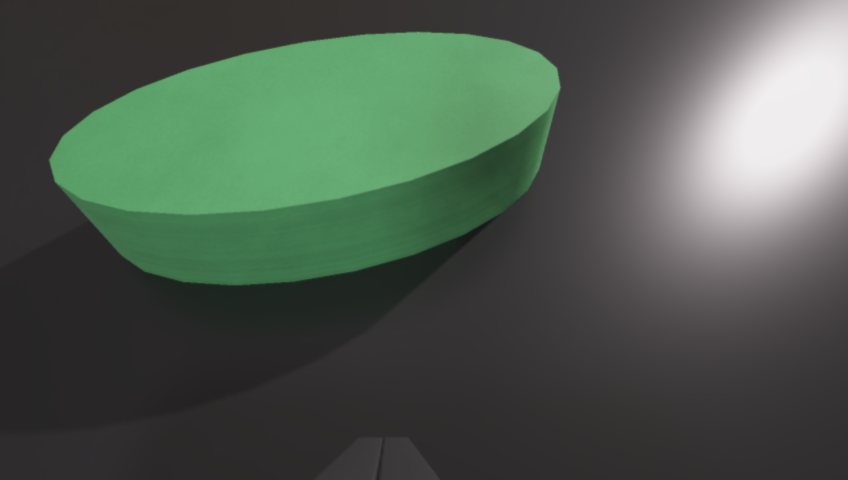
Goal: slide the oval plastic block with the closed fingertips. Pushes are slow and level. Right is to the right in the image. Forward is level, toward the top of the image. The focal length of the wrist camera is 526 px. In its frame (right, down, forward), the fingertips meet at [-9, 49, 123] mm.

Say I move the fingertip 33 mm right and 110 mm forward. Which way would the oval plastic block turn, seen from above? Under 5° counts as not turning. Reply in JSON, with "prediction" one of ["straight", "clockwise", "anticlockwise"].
{"prediction": "anticlockwise"}

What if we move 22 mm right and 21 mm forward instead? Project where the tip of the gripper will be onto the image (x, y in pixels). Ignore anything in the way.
[473, 362]
